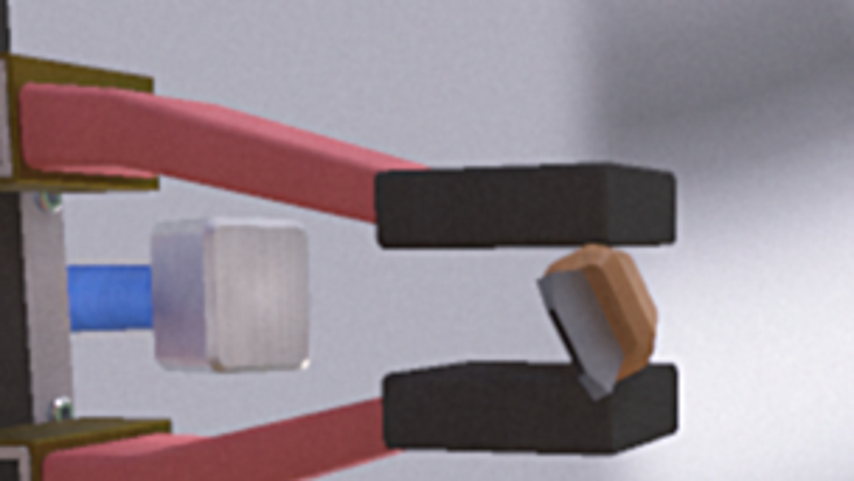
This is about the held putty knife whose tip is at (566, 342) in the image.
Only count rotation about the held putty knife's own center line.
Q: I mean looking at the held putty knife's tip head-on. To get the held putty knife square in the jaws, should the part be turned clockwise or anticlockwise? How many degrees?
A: Clockwise, 25°
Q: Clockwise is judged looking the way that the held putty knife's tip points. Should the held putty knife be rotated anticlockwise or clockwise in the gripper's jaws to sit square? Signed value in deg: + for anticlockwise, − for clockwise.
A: 25
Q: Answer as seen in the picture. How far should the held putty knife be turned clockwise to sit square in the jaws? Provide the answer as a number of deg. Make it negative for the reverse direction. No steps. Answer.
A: 25
